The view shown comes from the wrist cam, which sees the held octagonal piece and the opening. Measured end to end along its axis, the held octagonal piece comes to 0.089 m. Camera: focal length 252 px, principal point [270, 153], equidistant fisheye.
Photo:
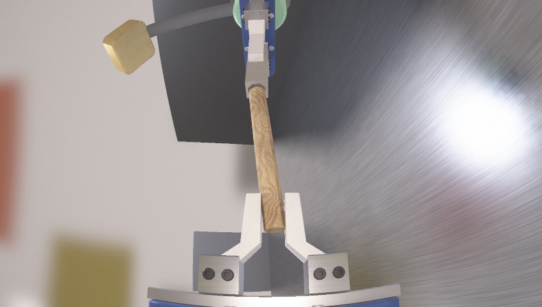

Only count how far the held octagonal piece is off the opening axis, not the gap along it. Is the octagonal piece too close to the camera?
Yes.
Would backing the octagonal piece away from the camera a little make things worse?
No
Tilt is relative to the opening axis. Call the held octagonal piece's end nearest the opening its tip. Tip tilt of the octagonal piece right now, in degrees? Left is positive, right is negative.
+7°
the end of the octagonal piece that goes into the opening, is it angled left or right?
left
